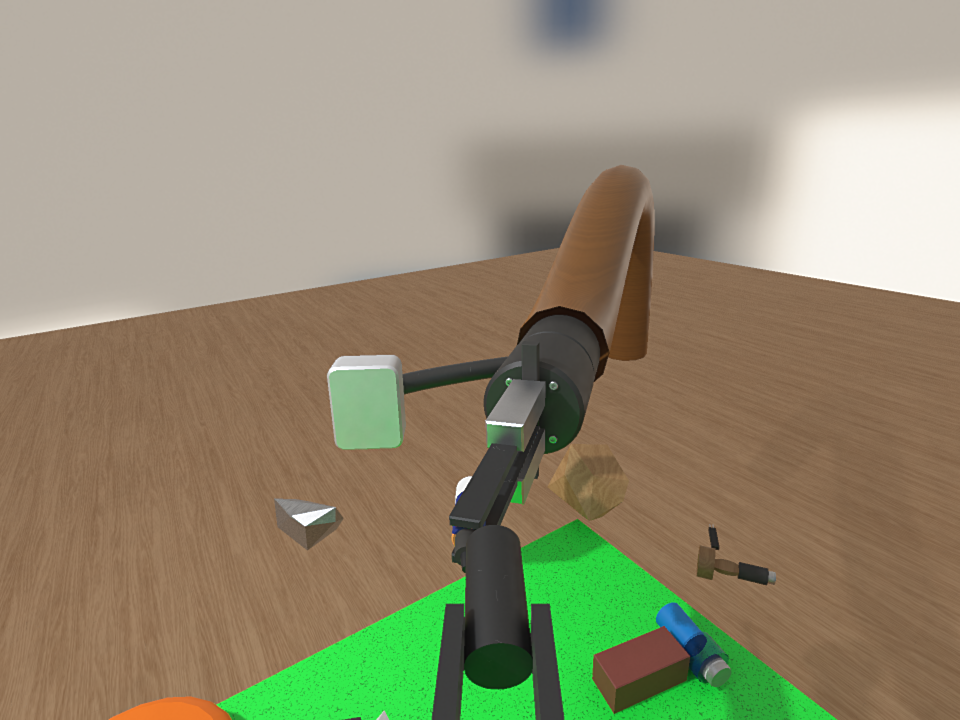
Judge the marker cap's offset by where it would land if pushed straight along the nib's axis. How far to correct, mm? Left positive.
8 mm
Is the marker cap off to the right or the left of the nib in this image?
The right
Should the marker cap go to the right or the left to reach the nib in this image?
The left
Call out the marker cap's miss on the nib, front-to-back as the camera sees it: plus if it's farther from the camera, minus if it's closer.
-34 mm
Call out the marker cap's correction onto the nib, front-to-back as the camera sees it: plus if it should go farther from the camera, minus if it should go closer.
+34 mm
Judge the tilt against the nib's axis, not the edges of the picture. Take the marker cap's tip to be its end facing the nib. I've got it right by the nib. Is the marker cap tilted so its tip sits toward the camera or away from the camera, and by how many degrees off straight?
Tip toward the camera, 5°
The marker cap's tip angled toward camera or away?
toward
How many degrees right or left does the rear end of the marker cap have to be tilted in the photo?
2° left.
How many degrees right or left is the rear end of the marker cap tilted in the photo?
2° right.
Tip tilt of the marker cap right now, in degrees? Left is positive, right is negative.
+2°
